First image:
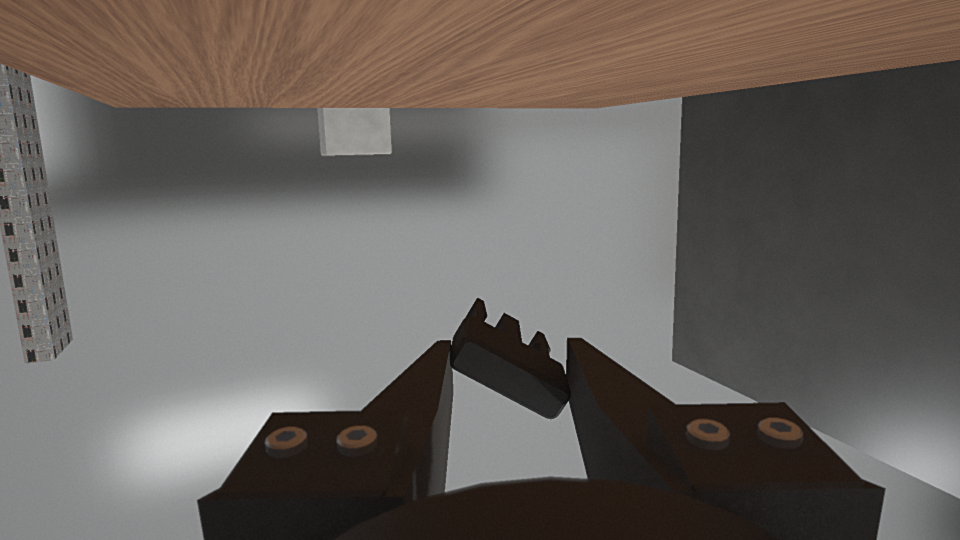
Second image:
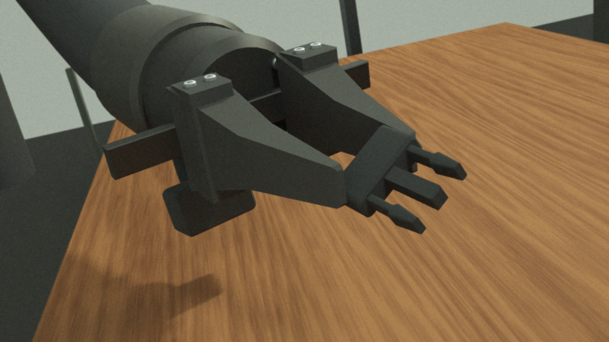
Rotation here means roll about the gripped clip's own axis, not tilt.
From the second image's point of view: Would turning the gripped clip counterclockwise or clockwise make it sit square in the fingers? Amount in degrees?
31 degrees clockwise

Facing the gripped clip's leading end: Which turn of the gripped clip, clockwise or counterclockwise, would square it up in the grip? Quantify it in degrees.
31 degrees clockwise

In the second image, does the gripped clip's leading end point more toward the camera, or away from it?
toward

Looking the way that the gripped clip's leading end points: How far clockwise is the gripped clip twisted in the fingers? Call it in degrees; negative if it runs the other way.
31
